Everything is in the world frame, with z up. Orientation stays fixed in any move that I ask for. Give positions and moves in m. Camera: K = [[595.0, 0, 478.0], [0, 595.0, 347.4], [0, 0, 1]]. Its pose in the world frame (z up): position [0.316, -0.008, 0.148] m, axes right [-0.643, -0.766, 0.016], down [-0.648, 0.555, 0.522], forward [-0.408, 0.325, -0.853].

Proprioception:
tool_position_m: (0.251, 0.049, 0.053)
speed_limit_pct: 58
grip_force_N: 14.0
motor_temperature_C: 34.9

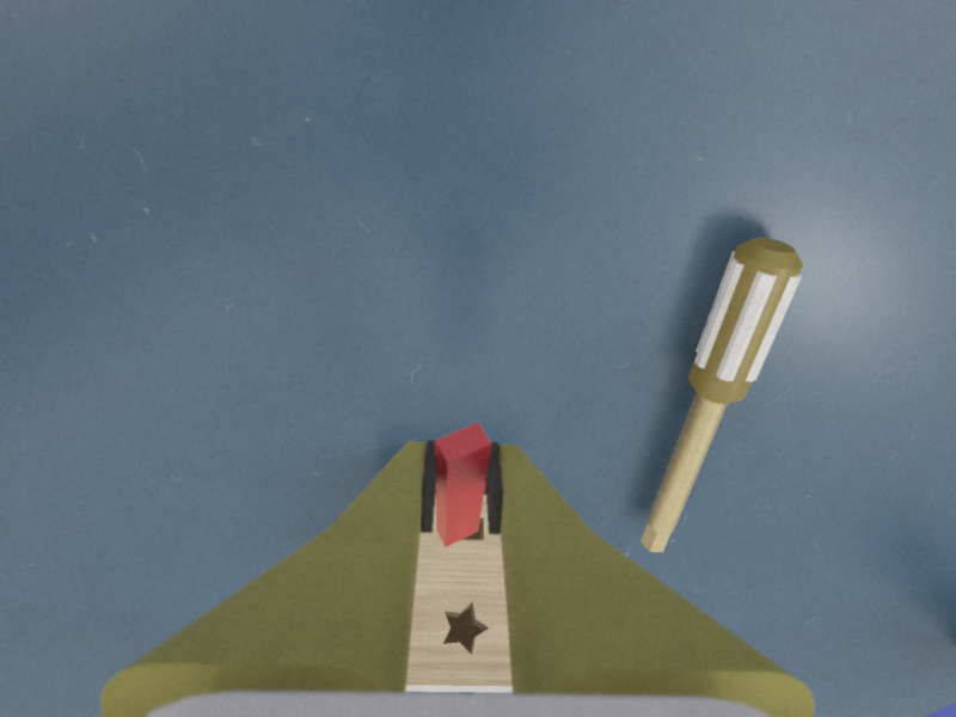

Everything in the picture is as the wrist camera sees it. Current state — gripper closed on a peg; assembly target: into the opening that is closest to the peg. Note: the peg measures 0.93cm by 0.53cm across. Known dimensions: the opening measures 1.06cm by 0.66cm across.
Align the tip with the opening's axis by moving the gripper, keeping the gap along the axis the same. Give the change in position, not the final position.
(0.000, -0.004, -0.005)
